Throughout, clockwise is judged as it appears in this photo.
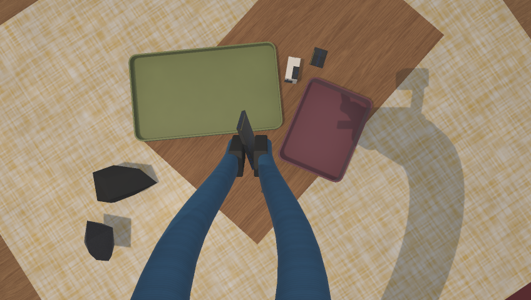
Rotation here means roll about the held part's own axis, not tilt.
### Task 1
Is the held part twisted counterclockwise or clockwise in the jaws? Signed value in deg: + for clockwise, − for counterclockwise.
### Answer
-18.1
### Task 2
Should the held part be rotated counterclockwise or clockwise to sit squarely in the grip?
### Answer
clockwise
